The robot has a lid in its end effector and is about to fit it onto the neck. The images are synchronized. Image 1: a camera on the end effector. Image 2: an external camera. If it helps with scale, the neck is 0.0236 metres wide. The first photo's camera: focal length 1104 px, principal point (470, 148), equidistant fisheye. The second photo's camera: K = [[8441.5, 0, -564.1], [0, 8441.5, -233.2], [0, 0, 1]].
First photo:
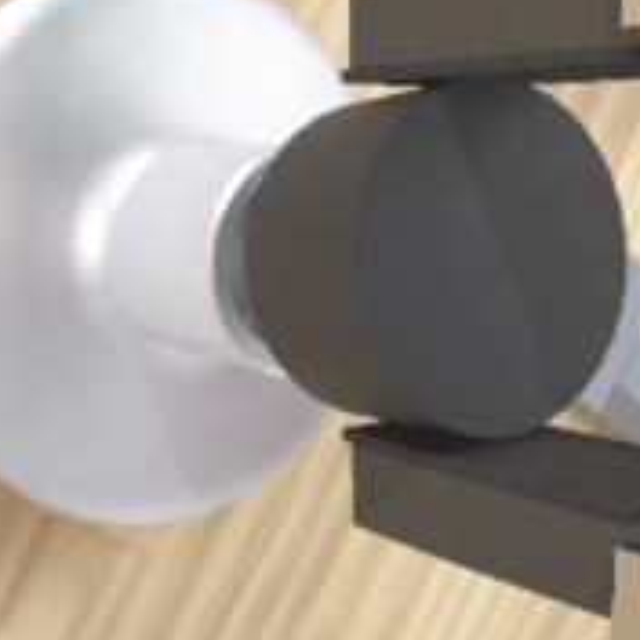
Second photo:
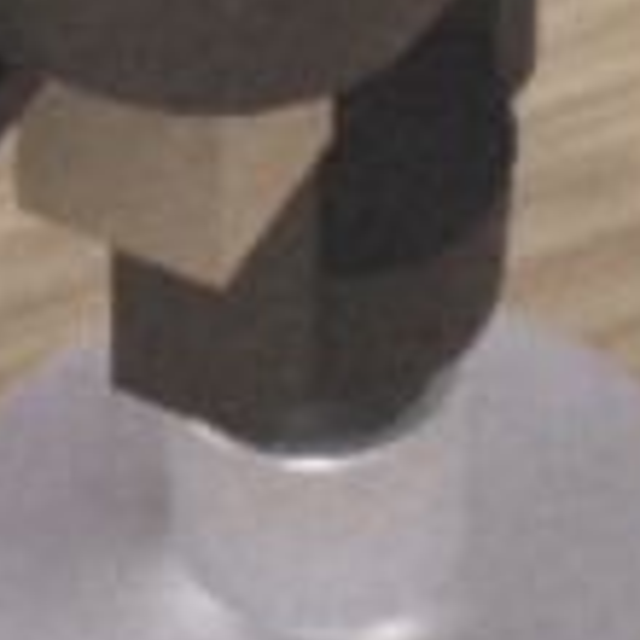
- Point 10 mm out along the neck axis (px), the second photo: (310, 266)
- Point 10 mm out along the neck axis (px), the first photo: (375, 269)
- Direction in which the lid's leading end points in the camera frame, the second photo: [0.04, 0.64, 0.77]
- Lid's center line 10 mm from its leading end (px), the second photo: (328, 179)
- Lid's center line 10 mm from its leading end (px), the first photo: (454, 257)
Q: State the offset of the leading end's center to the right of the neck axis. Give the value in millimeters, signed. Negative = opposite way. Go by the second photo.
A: 1.0
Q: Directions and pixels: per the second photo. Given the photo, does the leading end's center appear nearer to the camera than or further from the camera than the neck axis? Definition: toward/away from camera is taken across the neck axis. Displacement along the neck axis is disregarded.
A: Nearer
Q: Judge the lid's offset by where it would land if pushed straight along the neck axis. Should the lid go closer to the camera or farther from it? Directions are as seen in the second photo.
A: Farther
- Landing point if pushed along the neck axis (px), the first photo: (292, 249)
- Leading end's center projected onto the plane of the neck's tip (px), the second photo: (327, 374)
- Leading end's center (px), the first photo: (383, 258)
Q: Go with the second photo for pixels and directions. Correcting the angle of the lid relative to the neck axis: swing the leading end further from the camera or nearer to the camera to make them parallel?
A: Nearer
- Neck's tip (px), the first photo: (308, 261)
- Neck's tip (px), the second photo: (313, 355)
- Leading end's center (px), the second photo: (323, 257)
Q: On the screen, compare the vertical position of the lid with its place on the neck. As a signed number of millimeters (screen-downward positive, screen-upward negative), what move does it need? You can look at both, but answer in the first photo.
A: +1.0 mm
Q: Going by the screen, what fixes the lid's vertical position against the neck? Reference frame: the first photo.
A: Bring it lower
